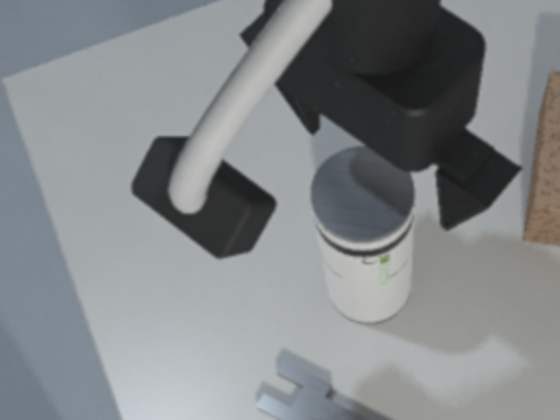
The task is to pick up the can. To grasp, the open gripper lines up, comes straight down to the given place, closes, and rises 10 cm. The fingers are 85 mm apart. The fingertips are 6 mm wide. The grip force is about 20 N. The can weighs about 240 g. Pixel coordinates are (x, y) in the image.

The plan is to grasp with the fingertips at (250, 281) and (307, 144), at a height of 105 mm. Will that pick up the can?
No.
